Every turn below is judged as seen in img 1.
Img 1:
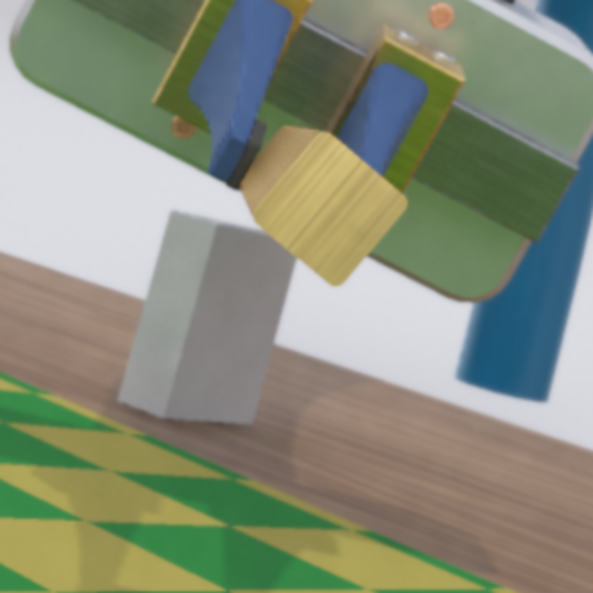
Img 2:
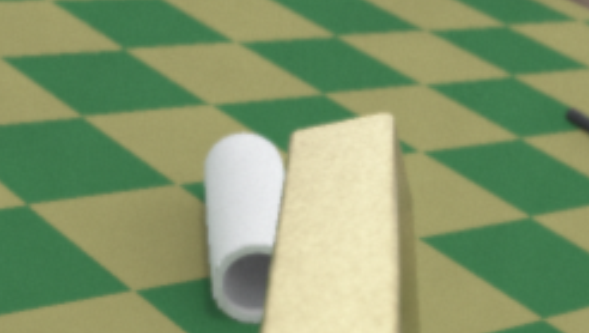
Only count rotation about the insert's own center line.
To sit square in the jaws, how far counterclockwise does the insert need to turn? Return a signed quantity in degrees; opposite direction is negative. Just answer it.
12
